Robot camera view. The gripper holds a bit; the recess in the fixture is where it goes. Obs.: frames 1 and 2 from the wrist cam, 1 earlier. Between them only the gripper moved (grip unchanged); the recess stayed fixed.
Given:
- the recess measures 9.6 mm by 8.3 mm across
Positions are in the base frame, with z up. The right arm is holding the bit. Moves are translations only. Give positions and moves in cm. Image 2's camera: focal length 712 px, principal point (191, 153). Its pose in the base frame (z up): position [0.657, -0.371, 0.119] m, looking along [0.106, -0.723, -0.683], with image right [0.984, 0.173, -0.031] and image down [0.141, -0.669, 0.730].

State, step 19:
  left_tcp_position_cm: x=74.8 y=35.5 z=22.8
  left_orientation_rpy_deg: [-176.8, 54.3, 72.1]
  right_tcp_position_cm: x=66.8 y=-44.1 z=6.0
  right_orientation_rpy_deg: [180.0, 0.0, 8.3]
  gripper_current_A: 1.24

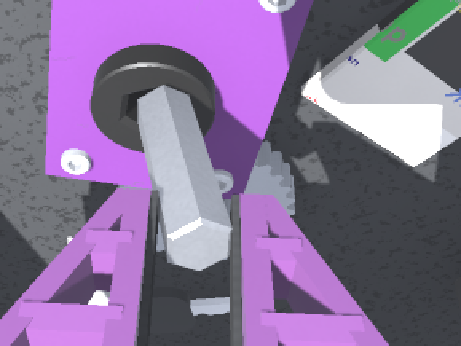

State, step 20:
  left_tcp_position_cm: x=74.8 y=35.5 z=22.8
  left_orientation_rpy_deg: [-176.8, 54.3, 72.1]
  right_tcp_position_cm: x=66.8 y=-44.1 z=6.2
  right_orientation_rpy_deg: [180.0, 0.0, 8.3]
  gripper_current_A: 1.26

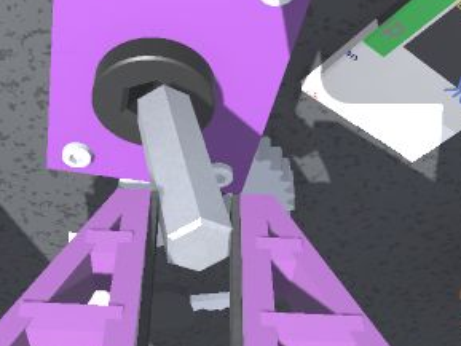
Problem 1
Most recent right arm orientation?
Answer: [180.0, 0.0, 8.3]
